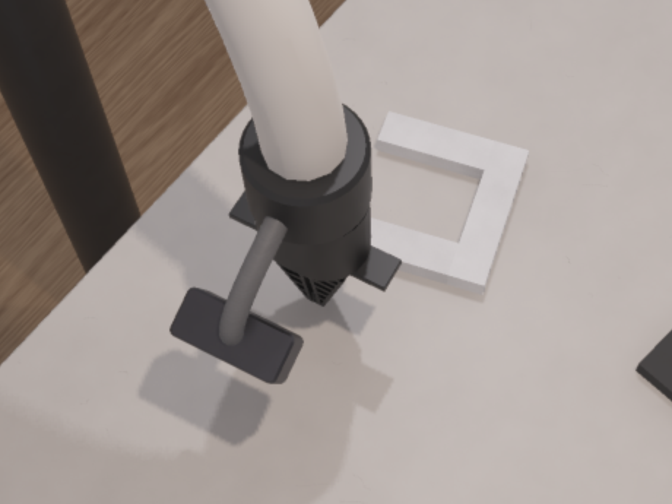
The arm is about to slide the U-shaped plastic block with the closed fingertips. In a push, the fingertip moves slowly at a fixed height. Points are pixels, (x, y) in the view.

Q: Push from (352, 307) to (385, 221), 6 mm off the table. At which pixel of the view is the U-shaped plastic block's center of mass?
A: (446, 204)

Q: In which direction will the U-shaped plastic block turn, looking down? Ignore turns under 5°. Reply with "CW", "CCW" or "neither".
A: CW
